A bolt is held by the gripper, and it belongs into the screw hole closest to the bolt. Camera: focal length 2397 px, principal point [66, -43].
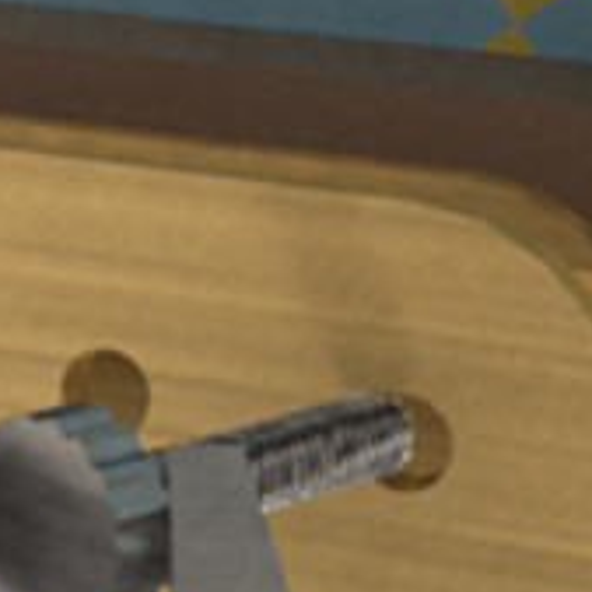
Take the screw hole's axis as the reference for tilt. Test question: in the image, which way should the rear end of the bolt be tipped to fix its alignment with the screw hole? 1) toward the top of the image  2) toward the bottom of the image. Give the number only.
1

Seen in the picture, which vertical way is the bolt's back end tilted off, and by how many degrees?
Down, 2.3°

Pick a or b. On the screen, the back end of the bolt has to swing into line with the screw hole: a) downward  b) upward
b

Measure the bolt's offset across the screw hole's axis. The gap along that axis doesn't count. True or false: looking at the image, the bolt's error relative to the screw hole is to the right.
False

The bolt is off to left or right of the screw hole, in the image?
Left

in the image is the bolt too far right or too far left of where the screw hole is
too far left

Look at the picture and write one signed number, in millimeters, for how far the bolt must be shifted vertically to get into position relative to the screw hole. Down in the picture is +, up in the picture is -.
+1.2 mm

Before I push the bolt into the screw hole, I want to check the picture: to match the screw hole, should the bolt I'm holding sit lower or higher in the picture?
lower

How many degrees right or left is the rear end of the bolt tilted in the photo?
24.9° left.

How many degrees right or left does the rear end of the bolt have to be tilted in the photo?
24.9° right.
